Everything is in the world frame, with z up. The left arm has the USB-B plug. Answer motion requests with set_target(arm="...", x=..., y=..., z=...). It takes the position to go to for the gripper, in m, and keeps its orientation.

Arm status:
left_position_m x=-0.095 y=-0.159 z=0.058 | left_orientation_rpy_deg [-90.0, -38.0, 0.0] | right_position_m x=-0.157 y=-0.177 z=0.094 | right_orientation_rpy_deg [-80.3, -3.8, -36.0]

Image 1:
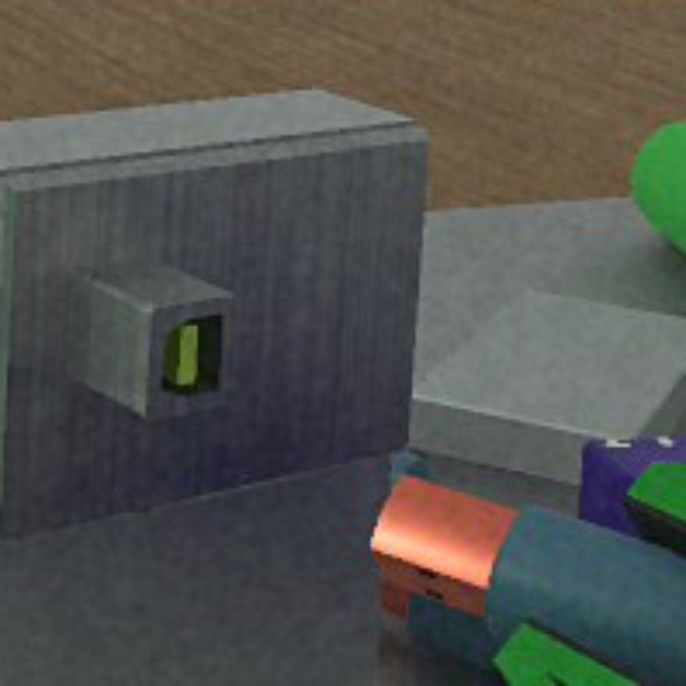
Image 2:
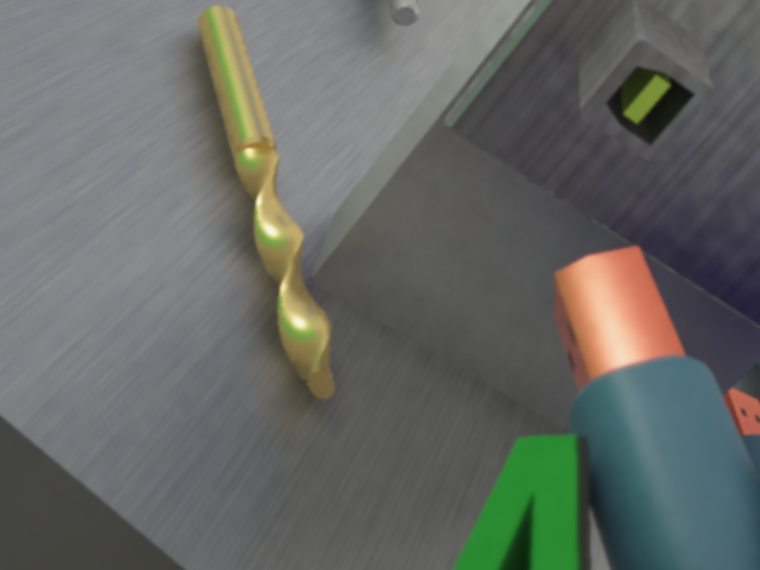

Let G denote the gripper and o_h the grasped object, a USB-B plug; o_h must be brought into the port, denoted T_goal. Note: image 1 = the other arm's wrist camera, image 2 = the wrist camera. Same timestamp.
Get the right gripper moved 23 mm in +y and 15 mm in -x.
set_target(arm="right", x=-0.172, y=-0.154, z=0.094)
